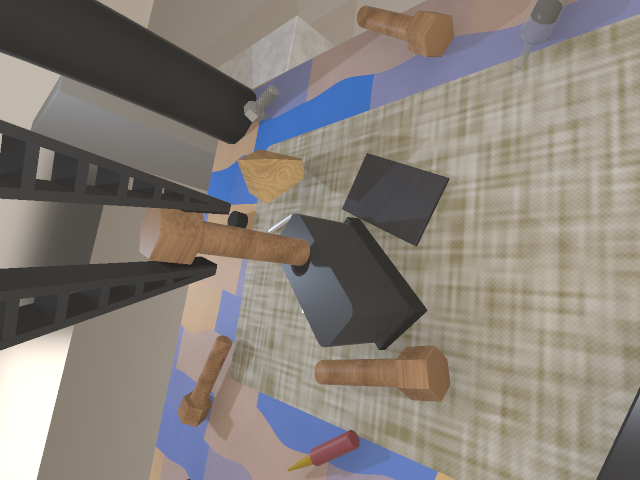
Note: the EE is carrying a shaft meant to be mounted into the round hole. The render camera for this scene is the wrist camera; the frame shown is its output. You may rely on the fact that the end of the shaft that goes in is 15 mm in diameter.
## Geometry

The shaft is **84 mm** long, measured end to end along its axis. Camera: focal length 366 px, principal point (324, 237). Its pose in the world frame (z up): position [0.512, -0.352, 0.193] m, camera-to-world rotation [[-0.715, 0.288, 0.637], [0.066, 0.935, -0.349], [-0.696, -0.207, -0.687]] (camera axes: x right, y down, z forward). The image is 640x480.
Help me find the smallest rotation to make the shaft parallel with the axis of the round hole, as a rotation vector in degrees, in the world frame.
[0, 4, 0]
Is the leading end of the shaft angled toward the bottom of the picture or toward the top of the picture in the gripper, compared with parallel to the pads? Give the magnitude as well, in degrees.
down, 4°
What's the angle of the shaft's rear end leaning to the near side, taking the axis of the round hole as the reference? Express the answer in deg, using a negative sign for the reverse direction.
4
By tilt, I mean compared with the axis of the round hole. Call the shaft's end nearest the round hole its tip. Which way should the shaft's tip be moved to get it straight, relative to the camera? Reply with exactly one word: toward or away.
toward
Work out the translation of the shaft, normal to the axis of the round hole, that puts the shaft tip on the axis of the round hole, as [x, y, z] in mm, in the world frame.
[7.7, 1.7, -0.9]
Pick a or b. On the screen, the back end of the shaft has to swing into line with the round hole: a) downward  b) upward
a
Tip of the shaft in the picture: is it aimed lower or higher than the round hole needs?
lower
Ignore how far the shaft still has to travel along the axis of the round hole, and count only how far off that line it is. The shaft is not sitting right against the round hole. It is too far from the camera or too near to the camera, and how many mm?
Too near to the camera, by 6.7 mm.
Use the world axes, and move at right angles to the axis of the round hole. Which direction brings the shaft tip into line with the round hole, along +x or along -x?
+x
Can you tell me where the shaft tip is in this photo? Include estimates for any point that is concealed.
(302, 252)
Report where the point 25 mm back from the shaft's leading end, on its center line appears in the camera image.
(266, 247)
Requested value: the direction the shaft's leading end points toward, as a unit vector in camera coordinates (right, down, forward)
[0.71, 0.14, 0.69]
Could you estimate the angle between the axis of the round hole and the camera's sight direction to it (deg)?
54°
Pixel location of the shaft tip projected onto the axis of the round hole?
(295, 259)
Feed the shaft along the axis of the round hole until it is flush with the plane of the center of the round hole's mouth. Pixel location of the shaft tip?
(307, 253)
